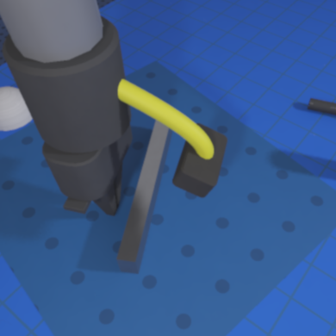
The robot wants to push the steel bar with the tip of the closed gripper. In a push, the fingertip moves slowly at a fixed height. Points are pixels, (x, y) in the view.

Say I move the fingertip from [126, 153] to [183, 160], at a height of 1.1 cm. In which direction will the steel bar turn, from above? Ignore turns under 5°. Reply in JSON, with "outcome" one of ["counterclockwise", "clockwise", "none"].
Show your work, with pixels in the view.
In the view, it goes mostly right.
The center of mass is at [148, 185].
The push's line passes above the center of mass.
Pushing right, above the center of mass, turns it clockwise.
Answer: {"outcome": "clockwise"}
